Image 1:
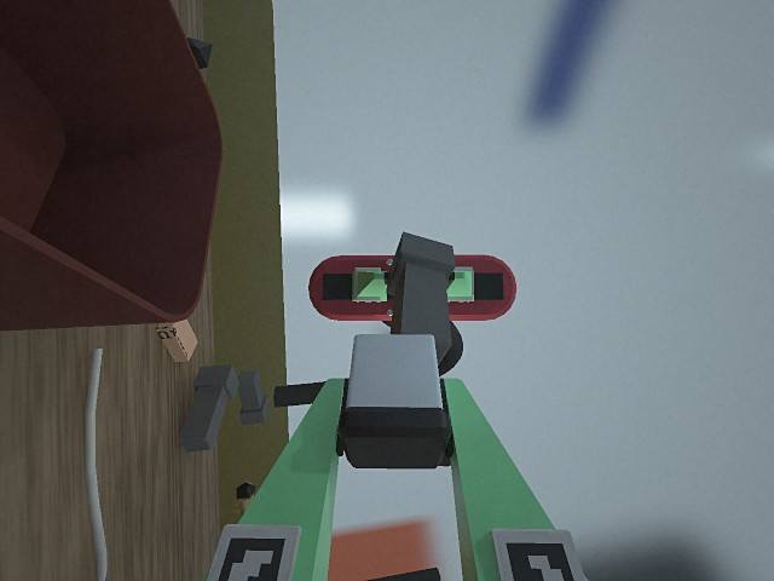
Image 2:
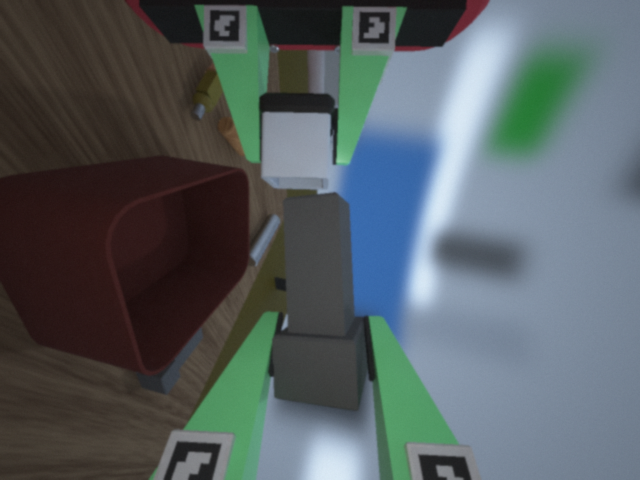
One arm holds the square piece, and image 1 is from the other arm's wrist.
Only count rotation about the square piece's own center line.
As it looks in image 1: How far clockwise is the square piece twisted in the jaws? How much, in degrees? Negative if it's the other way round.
16
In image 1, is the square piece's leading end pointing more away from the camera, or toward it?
toward
